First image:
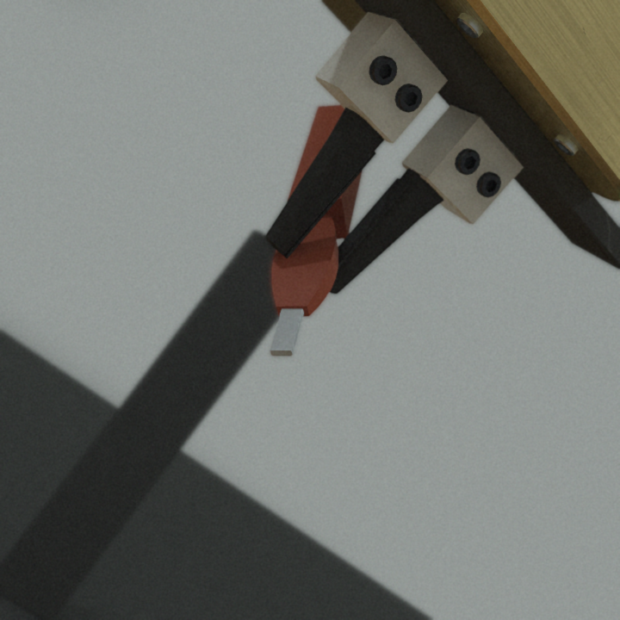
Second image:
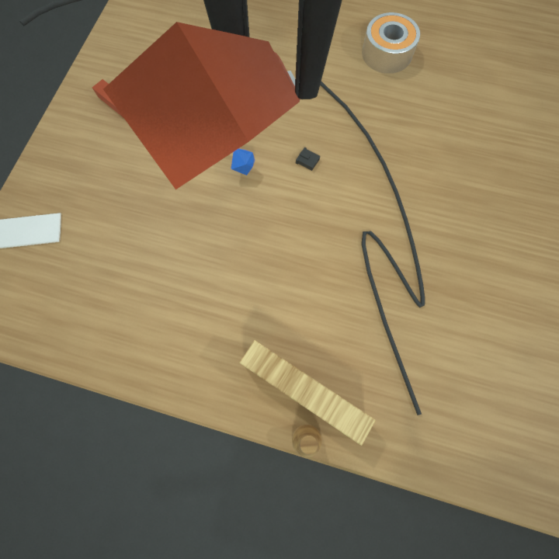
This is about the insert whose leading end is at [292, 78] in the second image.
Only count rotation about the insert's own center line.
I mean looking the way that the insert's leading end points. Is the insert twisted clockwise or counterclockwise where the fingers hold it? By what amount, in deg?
Counterclockwise, 31°
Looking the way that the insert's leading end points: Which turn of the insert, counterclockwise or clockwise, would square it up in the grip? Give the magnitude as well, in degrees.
Clockwise, 31°
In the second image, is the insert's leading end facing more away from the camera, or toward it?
Away
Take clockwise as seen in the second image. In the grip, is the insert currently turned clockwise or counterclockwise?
Counterclockwise
